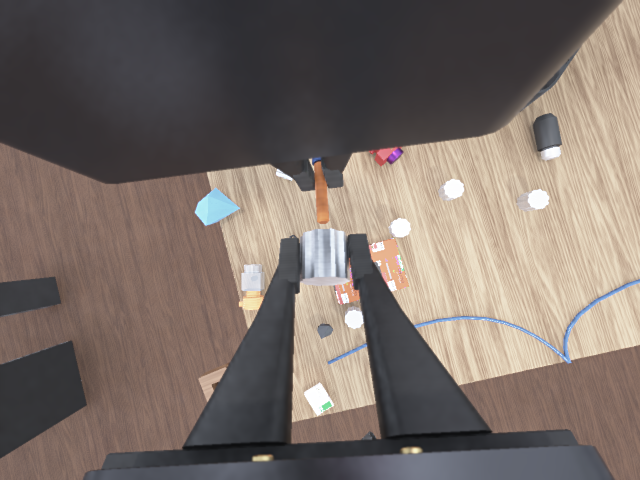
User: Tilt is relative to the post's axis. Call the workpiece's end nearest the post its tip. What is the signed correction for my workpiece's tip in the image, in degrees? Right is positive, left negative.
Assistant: -2°
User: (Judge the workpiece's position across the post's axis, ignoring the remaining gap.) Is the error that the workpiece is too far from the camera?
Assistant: No
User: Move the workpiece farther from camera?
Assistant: Yes
